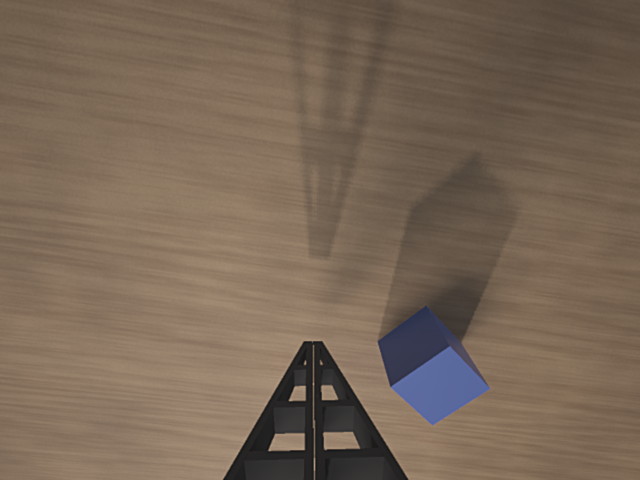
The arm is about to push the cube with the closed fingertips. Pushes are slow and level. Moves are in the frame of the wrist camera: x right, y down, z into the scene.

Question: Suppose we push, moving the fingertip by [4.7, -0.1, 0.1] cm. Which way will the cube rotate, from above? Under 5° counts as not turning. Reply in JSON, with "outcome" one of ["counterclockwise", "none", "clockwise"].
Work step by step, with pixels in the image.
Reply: The push goes from [313, 345] to [423, 342].
In the image, it goes mostly right.
The center of mass is at [429, 363].
The push's line passes above the center of mass.
Pushing right, above the center of mass, turns it clockwise.
Answer: {"outcome": "clockwise"}
